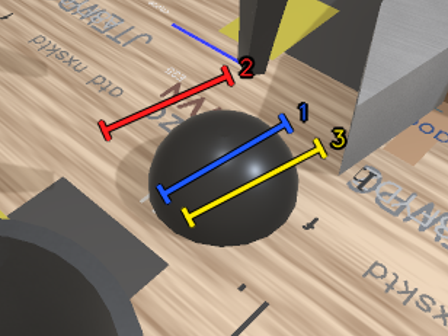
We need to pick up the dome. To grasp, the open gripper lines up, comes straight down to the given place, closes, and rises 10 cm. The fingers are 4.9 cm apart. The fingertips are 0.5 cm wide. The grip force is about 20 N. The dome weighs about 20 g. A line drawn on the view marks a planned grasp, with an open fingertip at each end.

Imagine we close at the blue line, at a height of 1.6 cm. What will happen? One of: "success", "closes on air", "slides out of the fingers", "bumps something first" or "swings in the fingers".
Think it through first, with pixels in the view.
Open fingertips: [163, 194] and [285, 123]
Way in: clear.
The fingers overlap it by 0.9 cm from their tips.
They meet a corner or a slope.
That's too steep for friction to hold.
Answer: slides out of the fingers
